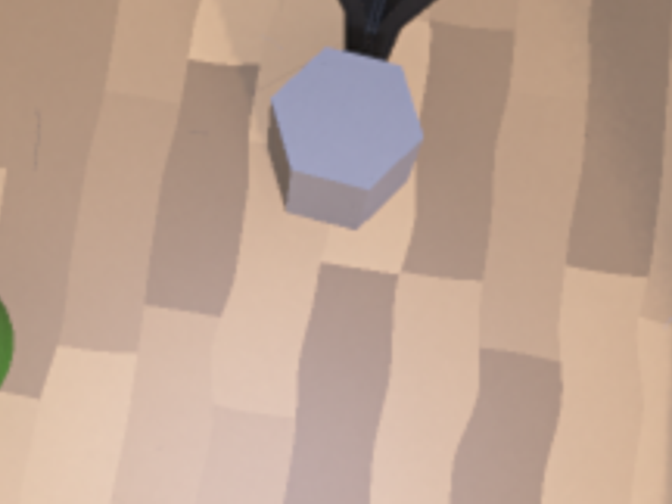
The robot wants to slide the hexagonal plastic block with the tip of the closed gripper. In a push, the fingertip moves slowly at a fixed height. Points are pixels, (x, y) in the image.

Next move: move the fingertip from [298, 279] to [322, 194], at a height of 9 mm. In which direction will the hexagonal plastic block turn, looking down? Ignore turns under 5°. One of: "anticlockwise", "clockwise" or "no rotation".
no rotation
